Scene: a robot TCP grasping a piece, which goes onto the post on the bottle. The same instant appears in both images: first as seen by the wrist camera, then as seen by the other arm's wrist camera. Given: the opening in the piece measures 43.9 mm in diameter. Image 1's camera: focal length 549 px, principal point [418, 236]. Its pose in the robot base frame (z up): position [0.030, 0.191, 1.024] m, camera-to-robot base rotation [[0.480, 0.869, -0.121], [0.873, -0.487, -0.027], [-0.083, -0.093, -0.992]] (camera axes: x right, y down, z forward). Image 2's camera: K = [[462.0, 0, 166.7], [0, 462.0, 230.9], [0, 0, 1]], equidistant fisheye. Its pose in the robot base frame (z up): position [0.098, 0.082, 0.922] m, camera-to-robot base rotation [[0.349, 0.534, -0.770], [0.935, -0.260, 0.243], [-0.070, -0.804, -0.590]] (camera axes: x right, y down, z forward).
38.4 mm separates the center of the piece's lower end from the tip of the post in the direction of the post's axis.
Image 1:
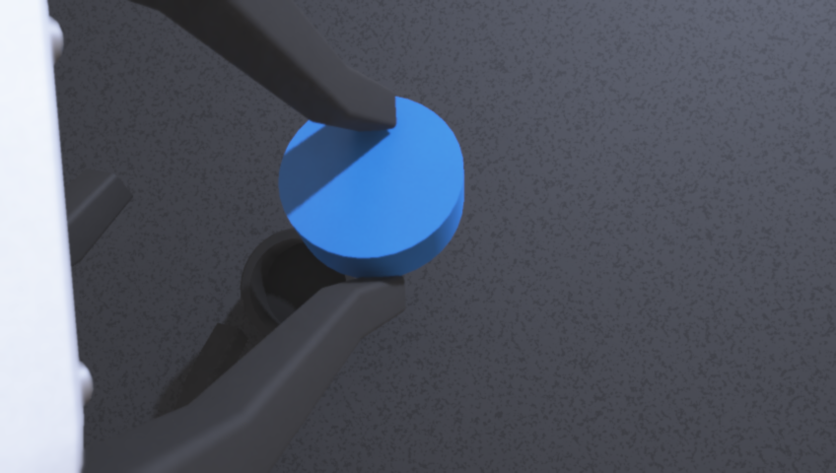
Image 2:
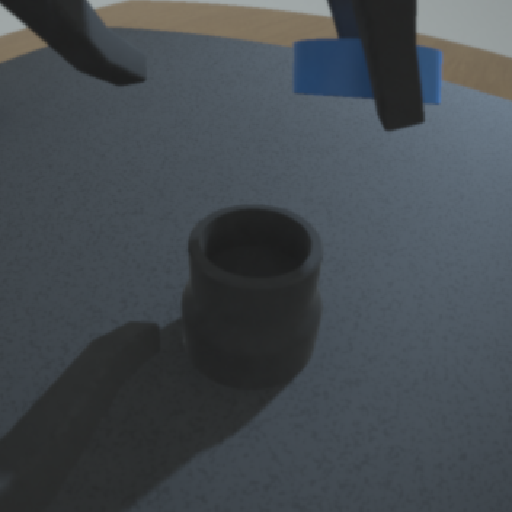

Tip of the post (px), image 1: [297, 287]
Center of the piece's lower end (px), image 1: [378, 199]
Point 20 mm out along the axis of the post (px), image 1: [278, 287]
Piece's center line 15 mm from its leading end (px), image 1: [370, 172]
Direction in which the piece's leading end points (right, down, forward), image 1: [0.07, 0.40, 0.91]
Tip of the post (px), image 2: [256, 240]
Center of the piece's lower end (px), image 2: [366, 97]
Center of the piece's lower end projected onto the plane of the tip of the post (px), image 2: [351, 200]
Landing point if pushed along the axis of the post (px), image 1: [395, 217]
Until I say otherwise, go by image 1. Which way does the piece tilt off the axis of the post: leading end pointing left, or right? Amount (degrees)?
0 degrees
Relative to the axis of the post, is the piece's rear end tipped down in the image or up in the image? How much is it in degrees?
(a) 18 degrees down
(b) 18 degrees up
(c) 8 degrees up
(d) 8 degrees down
b
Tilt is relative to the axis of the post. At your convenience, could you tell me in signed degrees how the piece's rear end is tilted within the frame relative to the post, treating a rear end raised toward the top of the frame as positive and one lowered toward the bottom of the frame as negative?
+18°
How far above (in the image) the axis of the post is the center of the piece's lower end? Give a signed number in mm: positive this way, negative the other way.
+24
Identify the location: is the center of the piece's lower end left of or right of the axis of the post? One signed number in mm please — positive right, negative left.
+34
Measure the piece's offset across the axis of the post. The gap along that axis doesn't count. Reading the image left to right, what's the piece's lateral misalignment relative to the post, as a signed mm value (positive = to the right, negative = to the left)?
+34 mm
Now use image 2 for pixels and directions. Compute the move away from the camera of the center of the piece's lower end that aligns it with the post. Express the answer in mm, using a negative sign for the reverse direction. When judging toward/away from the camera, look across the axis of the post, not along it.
-30
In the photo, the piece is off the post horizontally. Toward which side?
The right side
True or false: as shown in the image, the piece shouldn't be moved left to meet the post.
False
